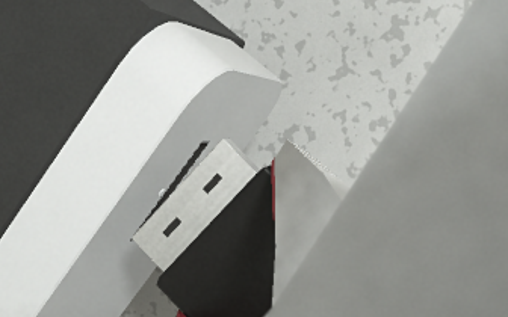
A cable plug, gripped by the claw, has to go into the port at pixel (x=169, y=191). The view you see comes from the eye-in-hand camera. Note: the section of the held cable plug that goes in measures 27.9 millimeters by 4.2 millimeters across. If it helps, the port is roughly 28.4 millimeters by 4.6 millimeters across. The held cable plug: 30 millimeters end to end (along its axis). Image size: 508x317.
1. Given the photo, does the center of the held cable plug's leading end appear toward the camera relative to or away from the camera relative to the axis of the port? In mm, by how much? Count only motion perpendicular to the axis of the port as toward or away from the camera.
toward, 26.6 mm
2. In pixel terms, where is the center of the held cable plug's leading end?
[179, 188]
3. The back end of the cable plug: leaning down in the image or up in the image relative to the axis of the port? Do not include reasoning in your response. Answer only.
down
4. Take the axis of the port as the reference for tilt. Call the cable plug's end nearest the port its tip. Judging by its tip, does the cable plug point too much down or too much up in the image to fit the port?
up
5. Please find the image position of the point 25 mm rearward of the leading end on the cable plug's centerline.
[265, 278]
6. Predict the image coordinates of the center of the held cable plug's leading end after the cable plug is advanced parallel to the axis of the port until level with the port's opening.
[148, 161]
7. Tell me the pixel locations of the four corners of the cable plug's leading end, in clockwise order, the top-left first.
[222, 137], [229, 137], [139, 235], [131, 237]
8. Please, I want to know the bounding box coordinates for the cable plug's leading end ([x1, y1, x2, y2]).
[131, 137, 229, 237]
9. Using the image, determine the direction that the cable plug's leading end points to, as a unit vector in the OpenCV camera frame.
[-0.69, -0.71, 0.12]
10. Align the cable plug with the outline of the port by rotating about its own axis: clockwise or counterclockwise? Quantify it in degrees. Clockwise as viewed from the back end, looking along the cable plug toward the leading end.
0 degrees
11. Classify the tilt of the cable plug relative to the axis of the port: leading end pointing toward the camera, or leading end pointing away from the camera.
toward
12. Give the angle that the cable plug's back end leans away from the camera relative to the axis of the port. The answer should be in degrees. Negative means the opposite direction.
2
